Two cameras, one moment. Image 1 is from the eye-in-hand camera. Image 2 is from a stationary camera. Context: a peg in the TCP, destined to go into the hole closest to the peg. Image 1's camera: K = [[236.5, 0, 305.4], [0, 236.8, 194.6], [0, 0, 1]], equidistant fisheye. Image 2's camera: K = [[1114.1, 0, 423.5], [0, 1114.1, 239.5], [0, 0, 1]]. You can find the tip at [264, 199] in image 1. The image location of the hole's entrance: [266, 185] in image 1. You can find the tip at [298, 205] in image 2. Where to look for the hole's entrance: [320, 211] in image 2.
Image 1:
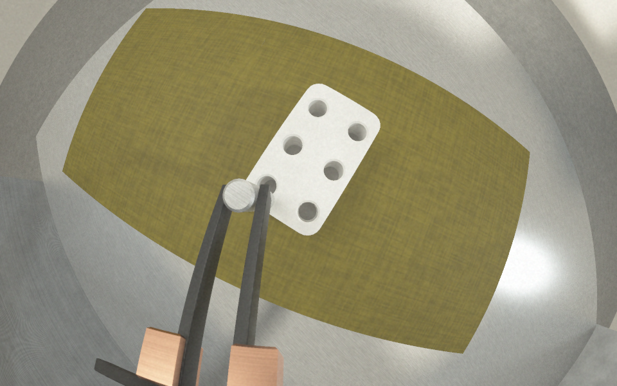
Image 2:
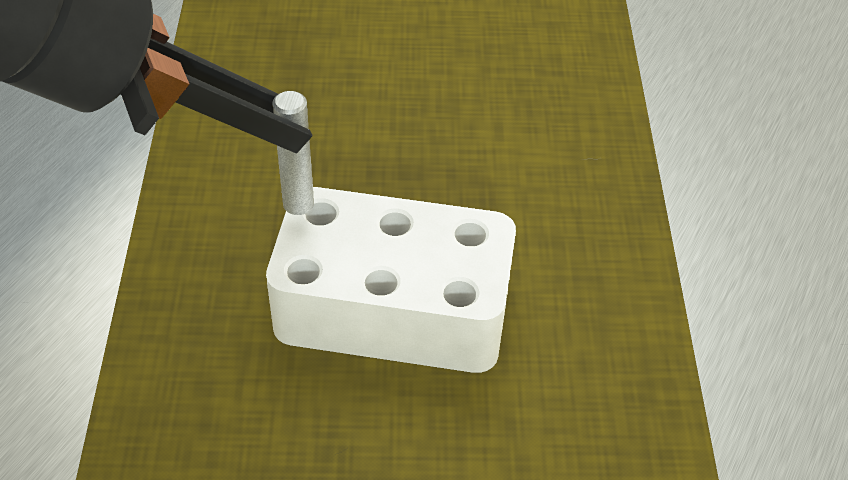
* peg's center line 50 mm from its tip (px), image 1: [249, 197]
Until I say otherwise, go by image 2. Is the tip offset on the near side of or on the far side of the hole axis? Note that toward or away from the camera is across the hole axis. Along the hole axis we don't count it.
near side
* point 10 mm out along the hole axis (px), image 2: [319, 199]
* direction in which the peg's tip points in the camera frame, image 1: [0.00, 0.05, 1.00]
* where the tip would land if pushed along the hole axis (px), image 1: [266, 200]
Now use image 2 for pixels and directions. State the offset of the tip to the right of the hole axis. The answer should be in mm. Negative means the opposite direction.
-12
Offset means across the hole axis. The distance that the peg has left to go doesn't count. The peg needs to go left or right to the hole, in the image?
Right
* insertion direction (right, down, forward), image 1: [0.00, 0.05, 1.00]
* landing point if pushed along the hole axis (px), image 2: [299, 218]
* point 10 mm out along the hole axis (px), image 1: [264, 184]
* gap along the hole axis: 11 mm
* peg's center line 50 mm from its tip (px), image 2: [292, 138]
